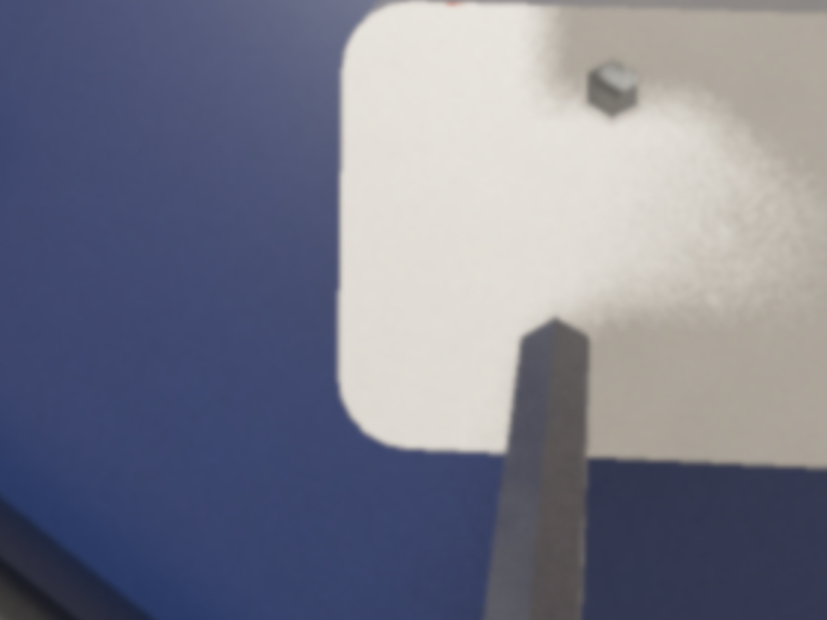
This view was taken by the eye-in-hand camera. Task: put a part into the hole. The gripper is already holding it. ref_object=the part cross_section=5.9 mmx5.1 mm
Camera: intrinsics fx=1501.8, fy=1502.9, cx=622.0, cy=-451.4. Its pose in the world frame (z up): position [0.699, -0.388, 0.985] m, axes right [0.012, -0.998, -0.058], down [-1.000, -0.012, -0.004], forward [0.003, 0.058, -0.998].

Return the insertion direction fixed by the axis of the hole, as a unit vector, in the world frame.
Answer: [0.00, 0.00, -1.00]
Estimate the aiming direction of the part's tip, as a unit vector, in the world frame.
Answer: [0.00, 0.06, -1.00]
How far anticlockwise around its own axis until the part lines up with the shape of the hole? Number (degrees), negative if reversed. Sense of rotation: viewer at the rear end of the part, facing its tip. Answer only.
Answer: -1
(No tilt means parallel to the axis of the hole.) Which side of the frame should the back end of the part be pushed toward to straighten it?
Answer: Left
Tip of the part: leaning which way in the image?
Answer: Left
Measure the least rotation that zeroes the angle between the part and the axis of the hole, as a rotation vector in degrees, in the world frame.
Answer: [-3, 0, 0]
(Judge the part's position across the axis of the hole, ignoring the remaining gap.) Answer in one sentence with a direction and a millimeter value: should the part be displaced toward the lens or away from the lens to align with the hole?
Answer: It should be displaced 1.0 mm away from the lens.
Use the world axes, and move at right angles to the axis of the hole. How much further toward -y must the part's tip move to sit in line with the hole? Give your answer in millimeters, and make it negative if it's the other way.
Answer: 0.4
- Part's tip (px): (555, 354)
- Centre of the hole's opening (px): (611, 91)
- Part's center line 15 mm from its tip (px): (544, 481)
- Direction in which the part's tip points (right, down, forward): [0.00, 0.00, 1.00]
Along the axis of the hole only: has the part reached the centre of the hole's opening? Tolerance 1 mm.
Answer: No
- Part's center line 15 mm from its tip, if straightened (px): (531, 480)
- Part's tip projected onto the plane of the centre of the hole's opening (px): (608, 81)
